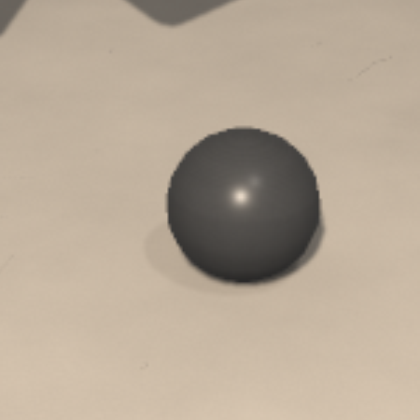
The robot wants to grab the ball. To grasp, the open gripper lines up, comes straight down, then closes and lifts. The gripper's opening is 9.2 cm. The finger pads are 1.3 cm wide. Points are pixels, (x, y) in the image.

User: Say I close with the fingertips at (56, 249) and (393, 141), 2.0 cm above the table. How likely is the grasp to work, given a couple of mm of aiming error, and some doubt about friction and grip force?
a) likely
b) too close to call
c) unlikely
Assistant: a
